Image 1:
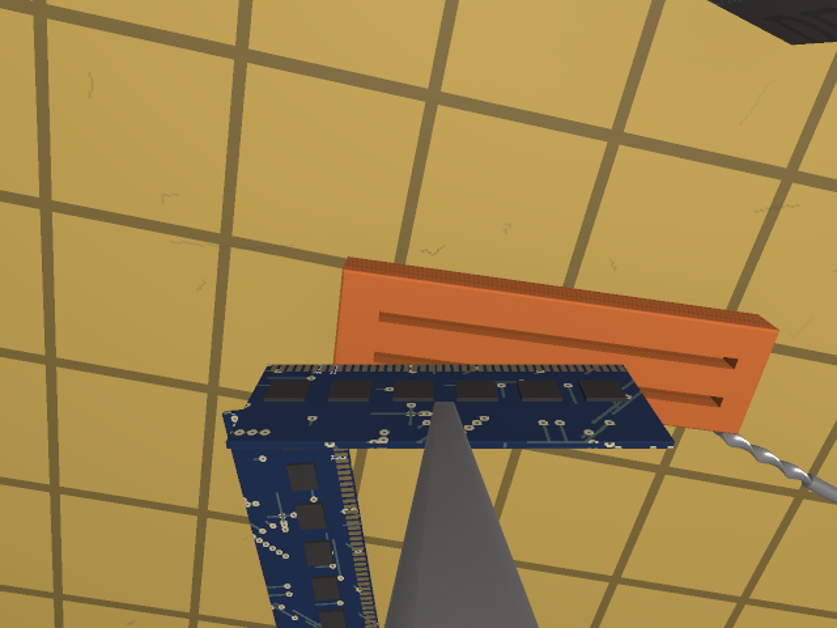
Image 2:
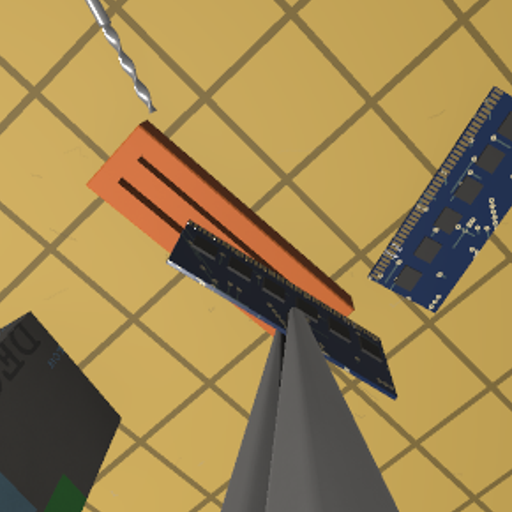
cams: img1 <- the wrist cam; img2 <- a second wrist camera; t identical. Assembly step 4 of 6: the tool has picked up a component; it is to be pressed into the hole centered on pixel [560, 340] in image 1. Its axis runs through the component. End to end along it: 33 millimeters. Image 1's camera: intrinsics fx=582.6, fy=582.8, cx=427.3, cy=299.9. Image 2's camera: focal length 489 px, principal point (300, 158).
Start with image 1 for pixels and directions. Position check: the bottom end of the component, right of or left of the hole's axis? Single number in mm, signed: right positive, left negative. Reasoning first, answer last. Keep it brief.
Leading end at (445, 366), hole at (560, 340)
Gap along the axis ≈ 0.1 mm
Pushed straight in, it lands at (445, 366)
Its miss has a component of 118.2 px left
Scale that way ≈ 4.12 px/mm
Offset = 118.2 / 4.12 = 28.7 mm
So: -28.7
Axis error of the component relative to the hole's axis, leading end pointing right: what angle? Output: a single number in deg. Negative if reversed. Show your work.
Leading end at (445, 366)
10 mm back along its center line: (446, 387)
If it were straight, that would be at (446, 387)
The difference has a component of 0.0 px left
At about 4.32 px/mm, that's 0.0 / 4.32 = 0.0 mm
Its rear end leans asin(0.0 / 10) = 0° that way
So: 0
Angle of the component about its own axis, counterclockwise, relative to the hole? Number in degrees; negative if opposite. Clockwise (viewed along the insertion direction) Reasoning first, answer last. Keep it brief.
Across its leading end, its midline runs from (277, 366) to (613, 366)
Matched to the hole, that would run from (276, 344) to (609, 388)
So it's rolled about 8° counterclockwise
So: 8
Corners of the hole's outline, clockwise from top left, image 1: (383, 310), (735, 358), (731, 369), (381, 321)
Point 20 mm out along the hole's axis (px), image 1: (581, 381)
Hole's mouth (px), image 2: (214, 257)
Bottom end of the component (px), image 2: (287, 282)
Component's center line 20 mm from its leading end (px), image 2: (287, 311)
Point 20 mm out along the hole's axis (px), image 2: (205, 284)
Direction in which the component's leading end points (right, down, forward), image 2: [-0.02, -0.25, 0.97]
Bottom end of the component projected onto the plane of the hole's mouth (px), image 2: (287, 281)
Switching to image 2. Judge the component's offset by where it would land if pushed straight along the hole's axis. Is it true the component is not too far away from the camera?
No
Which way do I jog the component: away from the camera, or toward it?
toward
